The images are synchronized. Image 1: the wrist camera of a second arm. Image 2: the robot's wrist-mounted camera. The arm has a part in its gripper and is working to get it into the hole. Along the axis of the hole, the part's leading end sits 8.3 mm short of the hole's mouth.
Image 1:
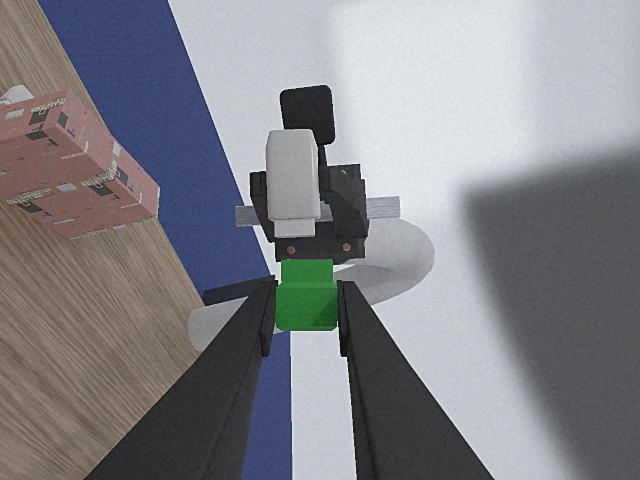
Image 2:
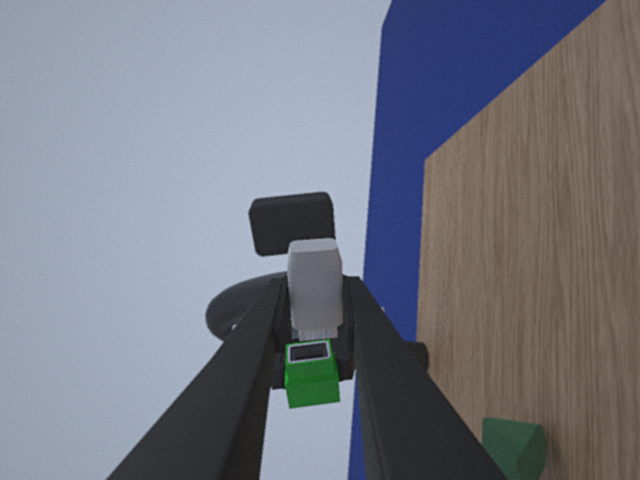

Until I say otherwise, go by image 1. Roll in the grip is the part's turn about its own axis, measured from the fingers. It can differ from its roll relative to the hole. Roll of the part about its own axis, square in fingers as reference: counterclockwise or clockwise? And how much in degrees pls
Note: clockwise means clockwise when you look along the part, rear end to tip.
6 deg counterclockwise
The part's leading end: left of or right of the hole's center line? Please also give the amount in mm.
4.3 mm left
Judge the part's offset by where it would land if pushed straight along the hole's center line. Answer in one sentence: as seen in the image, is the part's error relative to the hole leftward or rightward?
Its error is leftward.
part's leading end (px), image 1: (295, 236)
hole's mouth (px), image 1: (307, 259)
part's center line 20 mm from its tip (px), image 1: (293, 181)
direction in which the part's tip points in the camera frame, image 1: [0.05, 1.00, -0.05]
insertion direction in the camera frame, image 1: [0.00, 1.00, -0.04]
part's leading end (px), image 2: (317, 333)
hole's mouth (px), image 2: (308, 351)
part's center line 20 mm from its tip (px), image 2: (315, 289)
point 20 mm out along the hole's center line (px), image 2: (303, 310)
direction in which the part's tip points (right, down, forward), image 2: [0.03, 0.90, 0.43]
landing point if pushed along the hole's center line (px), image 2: (319, 349)
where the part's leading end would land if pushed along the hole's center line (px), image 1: (295, 259)
